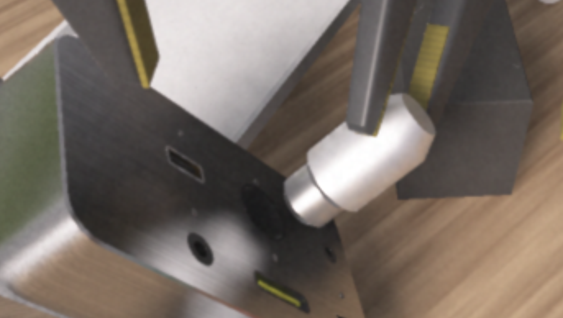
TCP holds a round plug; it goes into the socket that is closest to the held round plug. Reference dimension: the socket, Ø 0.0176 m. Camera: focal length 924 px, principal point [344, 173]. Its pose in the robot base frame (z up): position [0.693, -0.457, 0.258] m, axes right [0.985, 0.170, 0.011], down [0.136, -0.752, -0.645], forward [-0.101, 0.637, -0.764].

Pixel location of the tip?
[298, 207]
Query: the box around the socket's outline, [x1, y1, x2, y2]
[243, 186, 282, 238]
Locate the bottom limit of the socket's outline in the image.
[280, 237]
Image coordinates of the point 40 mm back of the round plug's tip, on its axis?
[403, 125]
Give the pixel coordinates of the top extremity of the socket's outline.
[246, 187]
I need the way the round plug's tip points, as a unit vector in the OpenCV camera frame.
[-0.74, 0.57, 0.35]
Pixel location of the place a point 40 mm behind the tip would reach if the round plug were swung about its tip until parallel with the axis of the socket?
[410, 133]
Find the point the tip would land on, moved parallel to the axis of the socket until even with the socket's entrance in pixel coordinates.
[276, 222]
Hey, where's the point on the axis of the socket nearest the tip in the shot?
[285, 197]
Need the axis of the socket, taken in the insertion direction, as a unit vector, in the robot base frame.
[-0.74, -0.32, -0.59]
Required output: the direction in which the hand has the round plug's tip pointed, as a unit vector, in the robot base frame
[-0.69, -0.33, -0.65]
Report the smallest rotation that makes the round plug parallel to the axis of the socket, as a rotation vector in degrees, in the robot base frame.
[-1, 4, -1]
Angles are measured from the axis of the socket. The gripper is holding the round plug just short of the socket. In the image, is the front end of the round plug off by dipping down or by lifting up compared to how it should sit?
down
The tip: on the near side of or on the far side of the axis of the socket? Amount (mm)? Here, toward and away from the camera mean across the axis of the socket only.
Far side, 3.8 mm
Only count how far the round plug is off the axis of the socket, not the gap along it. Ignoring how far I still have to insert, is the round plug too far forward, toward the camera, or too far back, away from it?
It's too far back.
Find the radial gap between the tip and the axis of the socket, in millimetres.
5.8 mm
